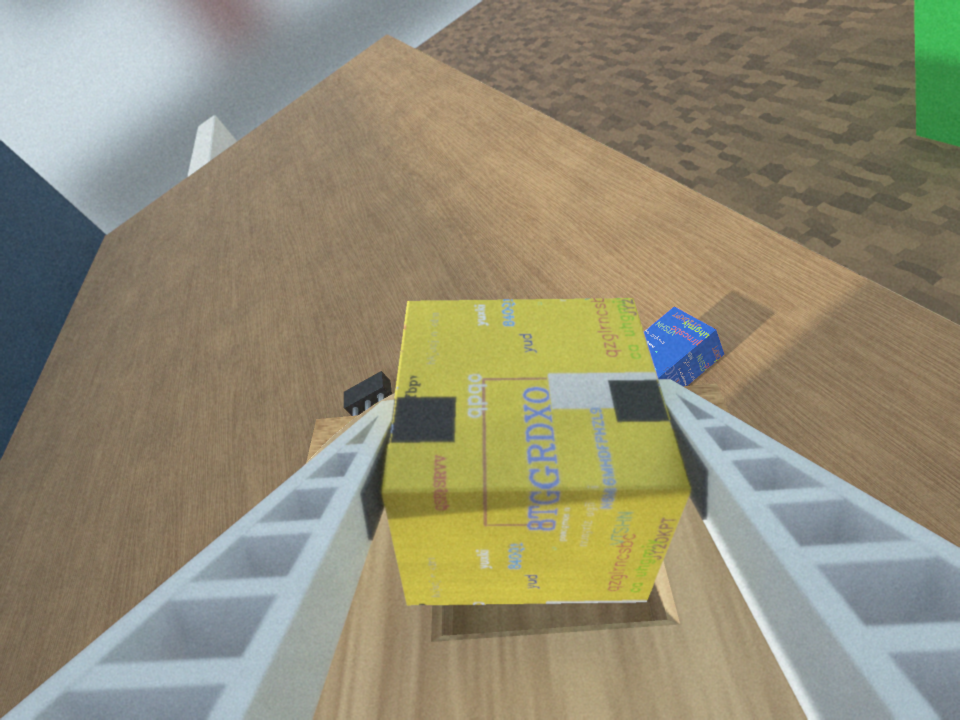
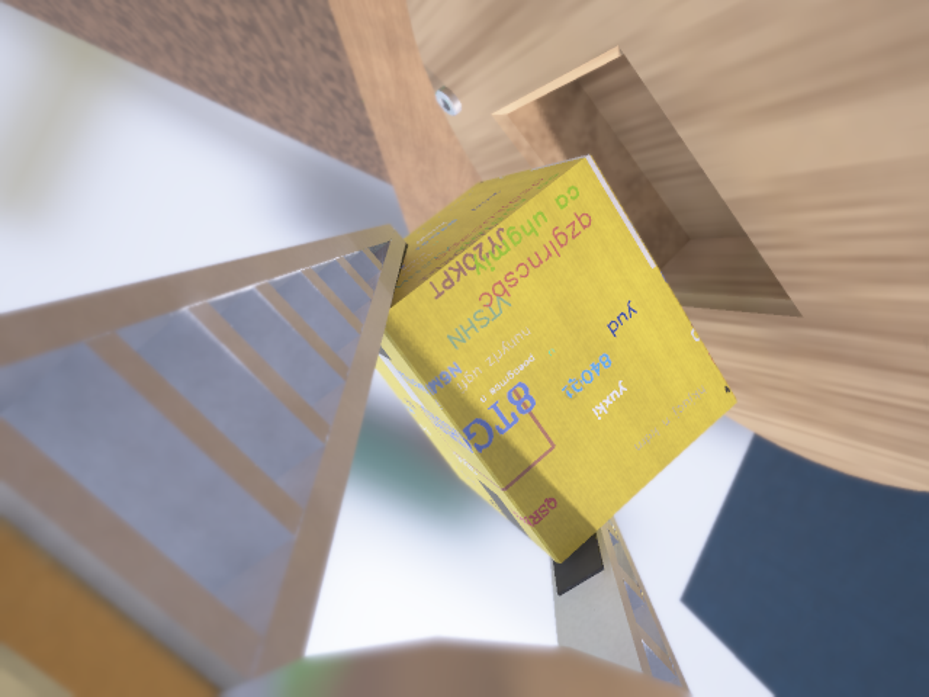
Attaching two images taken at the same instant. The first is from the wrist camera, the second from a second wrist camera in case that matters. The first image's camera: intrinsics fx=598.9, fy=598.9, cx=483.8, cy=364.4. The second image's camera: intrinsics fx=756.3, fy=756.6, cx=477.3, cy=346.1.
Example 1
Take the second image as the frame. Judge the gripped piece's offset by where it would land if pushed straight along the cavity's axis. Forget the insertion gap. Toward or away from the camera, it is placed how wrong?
Too much toward the camera

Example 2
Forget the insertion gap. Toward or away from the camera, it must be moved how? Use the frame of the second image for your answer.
Away from the camera

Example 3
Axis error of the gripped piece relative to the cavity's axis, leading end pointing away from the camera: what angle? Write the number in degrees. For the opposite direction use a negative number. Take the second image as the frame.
2

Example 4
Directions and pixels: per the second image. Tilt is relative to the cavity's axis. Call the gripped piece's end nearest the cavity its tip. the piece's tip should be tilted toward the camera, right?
yes

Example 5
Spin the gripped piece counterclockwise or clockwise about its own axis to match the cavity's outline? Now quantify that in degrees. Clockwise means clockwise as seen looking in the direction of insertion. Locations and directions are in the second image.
counterclockwise, 1°
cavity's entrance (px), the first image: [542, 523]
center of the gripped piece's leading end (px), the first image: [520, 502]
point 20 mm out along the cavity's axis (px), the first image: [539, 476]
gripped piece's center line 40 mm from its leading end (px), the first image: [527, 379]
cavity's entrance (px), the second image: [628, 203]
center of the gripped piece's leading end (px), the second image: [595, 279]
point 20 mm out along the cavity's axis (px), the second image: [556, 273]
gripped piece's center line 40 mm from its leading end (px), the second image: [428, 416]
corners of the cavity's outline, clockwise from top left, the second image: [499, 120], [619, 60], [789, 308], [634, 296]
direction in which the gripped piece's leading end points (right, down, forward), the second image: [0.76, -0.62, 0.20]
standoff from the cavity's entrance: 16.1 mm
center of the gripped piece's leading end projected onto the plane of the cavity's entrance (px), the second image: [652, 222]
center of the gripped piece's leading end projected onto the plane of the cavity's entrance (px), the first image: [524, 538]
